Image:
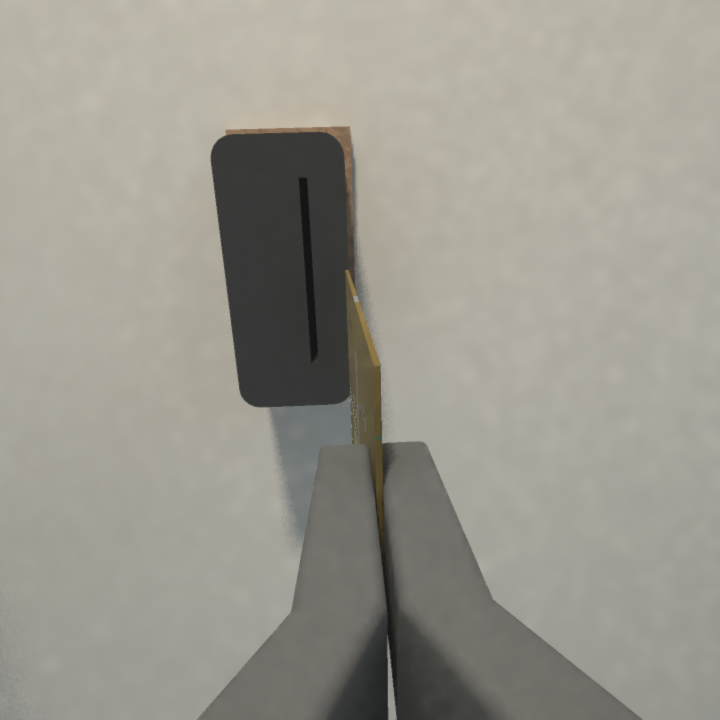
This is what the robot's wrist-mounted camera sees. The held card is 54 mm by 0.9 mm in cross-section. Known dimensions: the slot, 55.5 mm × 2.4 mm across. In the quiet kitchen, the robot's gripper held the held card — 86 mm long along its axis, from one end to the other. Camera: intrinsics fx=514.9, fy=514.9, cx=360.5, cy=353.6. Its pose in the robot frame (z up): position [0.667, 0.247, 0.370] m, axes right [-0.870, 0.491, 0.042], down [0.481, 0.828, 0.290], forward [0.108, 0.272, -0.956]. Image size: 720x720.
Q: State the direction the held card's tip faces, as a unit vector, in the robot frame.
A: [0.02, -0.02, -1.00]

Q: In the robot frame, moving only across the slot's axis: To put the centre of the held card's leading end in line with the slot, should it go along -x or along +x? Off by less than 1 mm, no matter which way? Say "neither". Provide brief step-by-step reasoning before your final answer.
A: Move right ≈ -13.1 mm, along [-0.84, 0.54, -0.01]
Move farther from the camera ≈ -23.2 mm, along [0.54, 0.84, -0.08]
x: -13.1 × -0.84 + -23.2 × 0.54 = -1.5 mm
Answer: -x

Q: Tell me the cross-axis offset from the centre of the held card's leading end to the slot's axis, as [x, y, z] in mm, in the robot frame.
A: [-1.4, -26.5, 1.9]

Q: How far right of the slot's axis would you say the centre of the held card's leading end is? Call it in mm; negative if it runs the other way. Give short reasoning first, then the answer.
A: Tip at [350, 360], slot at [309, 276]
Gap along the axis ≈ 7.1 mm
Pushed straight in, it lands at [349, 351]
Its miss has a component of 43.4 px right
Scale that way ≈ 3.3 px/mm
Offset = 43.4 / 3.3 = 13.2 mm
Answer: 13.2

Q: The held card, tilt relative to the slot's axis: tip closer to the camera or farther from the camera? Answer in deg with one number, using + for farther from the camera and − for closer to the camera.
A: 4

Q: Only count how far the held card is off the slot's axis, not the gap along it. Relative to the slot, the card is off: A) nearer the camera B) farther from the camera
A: B

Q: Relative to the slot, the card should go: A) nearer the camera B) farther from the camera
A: A

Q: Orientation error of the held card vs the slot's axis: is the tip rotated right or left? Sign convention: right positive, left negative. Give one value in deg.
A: -1

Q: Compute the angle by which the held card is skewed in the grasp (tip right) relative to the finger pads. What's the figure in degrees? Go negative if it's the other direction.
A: -2

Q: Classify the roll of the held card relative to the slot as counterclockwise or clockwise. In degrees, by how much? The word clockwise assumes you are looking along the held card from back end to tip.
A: 0°
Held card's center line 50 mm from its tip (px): [362, 434]
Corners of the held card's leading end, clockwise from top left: [345, 275], [348, 274], [354, 437], [351, 438]
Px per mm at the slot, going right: 3.4
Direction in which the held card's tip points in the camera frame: [-0.07, -0.29, 0.95]
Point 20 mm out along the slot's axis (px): [305, 294]
